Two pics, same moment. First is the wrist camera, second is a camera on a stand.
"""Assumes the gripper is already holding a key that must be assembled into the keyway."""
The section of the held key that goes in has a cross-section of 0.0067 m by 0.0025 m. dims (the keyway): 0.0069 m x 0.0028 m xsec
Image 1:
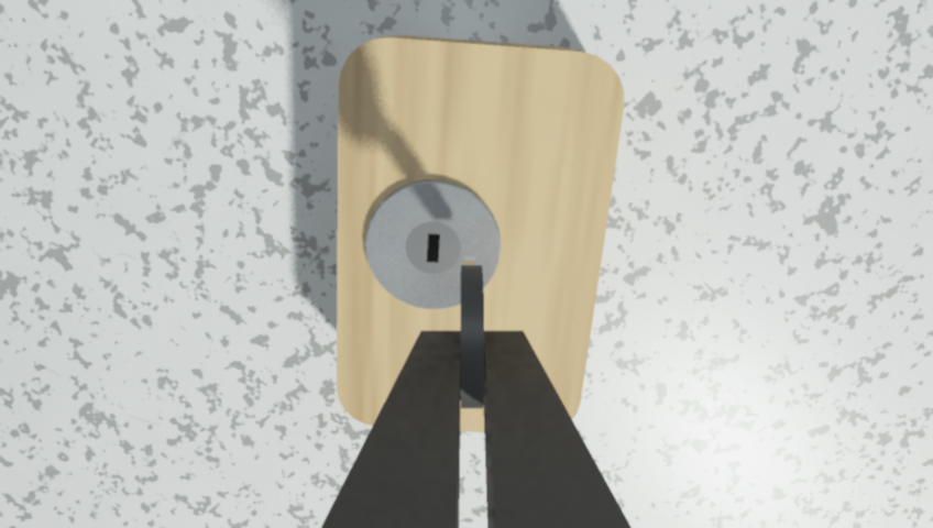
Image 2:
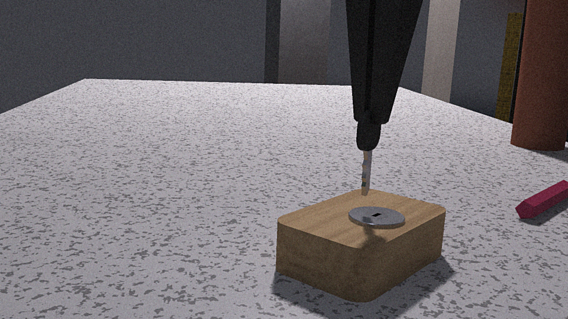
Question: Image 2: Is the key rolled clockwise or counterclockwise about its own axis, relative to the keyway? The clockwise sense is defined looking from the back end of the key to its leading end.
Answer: Counterclockwise

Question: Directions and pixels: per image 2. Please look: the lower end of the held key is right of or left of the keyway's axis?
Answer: Left

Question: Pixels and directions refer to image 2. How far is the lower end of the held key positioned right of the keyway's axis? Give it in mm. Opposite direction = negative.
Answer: -7.7

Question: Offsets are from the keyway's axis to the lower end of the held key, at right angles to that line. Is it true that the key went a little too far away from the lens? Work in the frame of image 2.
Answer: Yes

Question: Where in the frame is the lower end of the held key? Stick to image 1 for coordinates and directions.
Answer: [469, 260]

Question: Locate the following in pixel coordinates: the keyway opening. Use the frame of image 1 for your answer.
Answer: [433, 248]

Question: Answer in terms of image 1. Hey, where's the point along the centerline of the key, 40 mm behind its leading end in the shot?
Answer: [471, 344]

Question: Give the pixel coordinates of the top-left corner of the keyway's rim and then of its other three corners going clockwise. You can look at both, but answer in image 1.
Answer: [428, 233], [440, 234], [438, 262], [426, 261]

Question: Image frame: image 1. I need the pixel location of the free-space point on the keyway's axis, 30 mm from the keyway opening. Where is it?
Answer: [426, 298]

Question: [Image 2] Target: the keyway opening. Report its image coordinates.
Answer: [376, 214]

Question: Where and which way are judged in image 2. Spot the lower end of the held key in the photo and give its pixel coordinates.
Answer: [364, 195]

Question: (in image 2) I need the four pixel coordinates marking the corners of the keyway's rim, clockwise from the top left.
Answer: [371, 215], [377, 212], [381, 214], [375, 217]

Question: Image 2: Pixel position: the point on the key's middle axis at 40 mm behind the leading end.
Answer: [369, 124]

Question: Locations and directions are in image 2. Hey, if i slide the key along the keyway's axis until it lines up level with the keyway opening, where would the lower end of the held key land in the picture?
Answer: [362, 211]

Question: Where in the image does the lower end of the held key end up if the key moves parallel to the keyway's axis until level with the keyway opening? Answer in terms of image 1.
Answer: [469, 246]

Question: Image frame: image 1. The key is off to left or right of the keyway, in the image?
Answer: Right

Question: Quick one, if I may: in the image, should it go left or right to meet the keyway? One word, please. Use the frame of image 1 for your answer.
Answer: left

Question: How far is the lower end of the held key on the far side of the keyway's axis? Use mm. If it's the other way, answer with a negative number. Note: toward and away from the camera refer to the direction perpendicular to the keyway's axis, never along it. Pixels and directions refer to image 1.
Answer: -1.0

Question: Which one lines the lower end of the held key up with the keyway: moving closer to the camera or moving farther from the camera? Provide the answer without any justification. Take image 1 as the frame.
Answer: Farther
